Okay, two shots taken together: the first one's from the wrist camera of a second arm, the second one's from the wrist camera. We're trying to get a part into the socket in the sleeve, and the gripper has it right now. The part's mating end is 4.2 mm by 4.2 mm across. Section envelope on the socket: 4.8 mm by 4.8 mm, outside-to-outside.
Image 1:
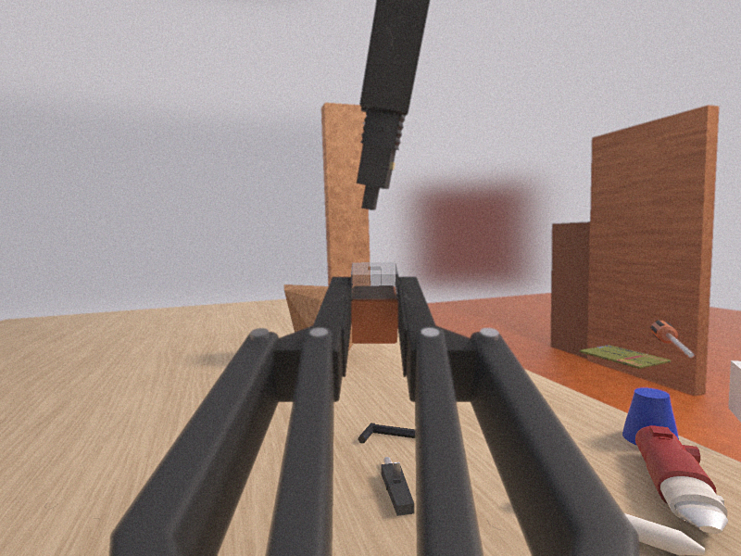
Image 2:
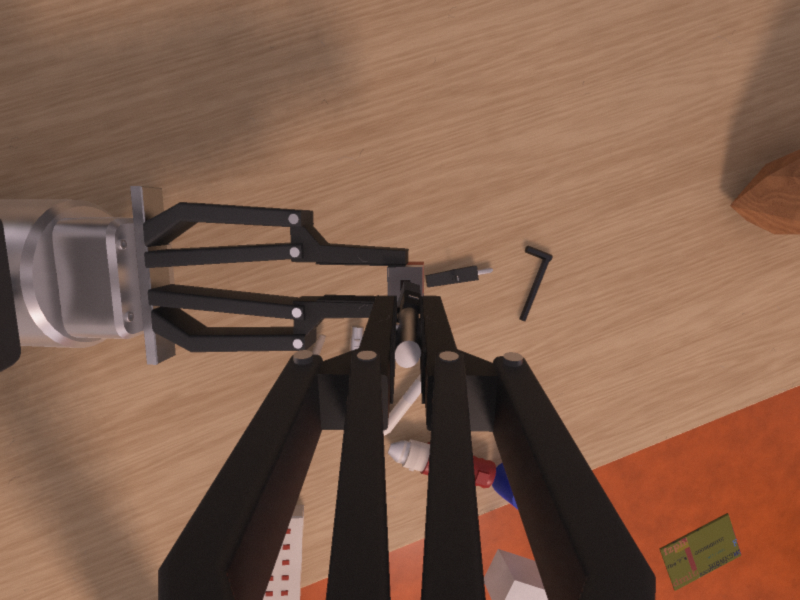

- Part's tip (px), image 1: (368, 209)
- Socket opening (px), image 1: (374, 268)
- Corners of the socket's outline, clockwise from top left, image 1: (367, 266), (380, 266), (381, 269), (367, 269)
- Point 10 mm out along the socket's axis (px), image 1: (374, 241)
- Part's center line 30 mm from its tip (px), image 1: (384, 120)
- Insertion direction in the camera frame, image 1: [0.00, 0.96, 0.29]
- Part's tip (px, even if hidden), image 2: (408, 288)
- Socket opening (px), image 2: (405, 285)
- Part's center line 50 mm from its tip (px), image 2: (407, 341)
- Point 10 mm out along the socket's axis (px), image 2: (404, 288)
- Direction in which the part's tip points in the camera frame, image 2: [0.01, -0.36, 0.93]
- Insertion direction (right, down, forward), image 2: [0.04, -0.18, 0.98]
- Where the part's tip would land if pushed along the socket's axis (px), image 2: (410, 281)
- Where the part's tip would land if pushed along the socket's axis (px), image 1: (368, 266)

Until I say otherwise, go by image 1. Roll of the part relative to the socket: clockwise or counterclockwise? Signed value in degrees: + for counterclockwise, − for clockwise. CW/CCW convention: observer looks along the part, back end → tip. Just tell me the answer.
-17

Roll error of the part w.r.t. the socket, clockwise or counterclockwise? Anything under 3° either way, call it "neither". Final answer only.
Clockwise

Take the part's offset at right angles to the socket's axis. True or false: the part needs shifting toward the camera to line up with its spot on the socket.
True

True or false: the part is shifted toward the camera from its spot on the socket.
False

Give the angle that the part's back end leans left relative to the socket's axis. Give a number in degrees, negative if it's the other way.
-11

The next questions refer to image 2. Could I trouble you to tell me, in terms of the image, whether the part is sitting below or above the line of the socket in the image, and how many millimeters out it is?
Above, 2.0 mm

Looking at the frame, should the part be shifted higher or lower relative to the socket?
Lower
